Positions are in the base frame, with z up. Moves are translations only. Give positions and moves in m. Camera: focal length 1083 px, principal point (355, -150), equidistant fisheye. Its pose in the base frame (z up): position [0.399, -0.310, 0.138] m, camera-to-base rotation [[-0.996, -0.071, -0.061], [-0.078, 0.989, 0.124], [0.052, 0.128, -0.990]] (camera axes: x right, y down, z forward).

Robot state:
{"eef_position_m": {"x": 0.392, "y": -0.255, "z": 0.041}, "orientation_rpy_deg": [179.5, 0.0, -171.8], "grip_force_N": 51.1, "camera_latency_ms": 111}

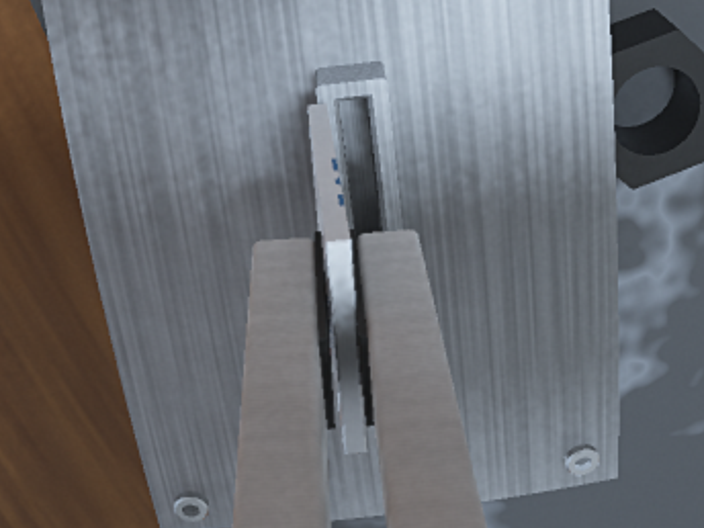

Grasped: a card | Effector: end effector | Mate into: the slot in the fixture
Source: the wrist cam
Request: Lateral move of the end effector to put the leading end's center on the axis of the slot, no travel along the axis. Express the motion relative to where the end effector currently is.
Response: {"x": -0.005, "y": 0.000, "z": 0.000}
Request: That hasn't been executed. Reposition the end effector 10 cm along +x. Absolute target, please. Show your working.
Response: Now at {"x": 0.392, "y": -0.255, "z": 0.041}
Move by {"x": 0.100, "y": 0.000, "z": 0.000}
x: 0.392 + 0.100 = 0.492
y: -0.255 + 0.000 = -0.255
z: 0.041 + 0.000 = 0.041
Answer: {"x": 0.492, "y": -0.255, "z": 0.041}
